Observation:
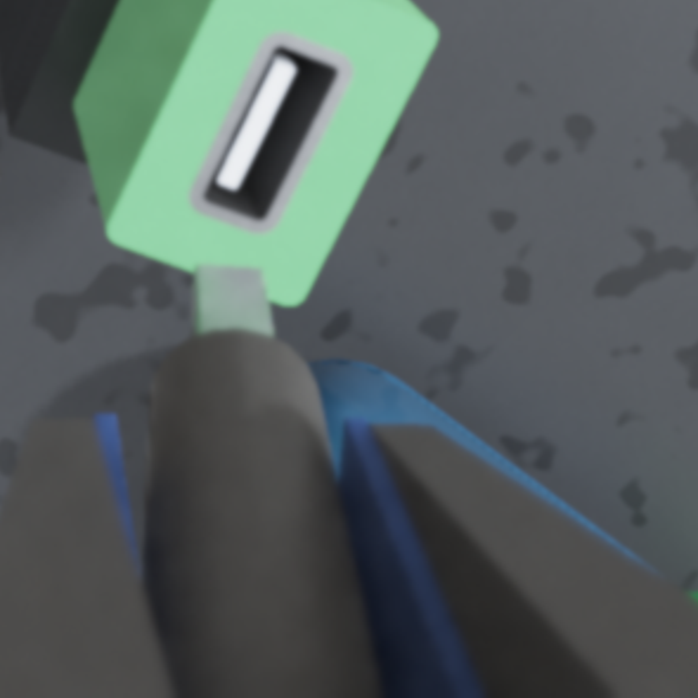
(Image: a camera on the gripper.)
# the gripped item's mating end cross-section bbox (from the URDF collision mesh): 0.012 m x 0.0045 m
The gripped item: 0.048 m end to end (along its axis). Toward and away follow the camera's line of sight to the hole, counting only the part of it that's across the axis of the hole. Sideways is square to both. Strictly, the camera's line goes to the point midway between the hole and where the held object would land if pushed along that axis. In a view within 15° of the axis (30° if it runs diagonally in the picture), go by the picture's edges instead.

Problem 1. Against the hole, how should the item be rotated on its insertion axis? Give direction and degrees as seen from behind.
Clockwise 21°
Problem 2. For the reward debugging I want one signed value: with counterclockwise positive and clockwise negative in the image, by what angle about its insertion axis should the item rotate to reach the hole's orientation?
-21°
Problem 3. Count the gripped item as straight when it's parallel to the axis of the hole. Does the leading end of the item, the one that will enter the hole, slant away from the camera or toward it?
away
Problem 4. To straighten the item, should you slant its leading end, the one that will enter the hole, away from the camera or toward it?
toward
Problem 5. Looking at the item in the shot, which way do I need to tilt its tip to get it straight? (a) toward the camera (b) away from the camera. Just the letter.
a
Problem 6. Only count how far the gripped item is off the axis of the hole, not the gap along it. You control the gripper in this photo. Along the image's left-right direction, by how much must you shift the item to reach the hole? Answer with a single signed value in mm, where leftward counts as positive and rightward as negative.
-9 mm
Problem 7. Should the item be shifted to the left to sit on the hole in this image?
No
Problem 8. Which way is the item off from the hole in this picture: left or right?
left
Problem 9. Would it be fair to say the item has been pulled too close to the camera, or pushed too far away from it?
pushed
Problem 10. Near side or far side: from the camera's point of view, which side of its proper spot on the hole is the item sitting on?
Far side
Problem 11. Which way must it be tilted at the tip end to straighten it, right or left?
left
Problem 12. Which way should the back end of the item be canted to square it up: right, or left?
It should be canted right.
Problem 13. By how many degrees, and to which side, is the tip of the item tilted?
6° to the right
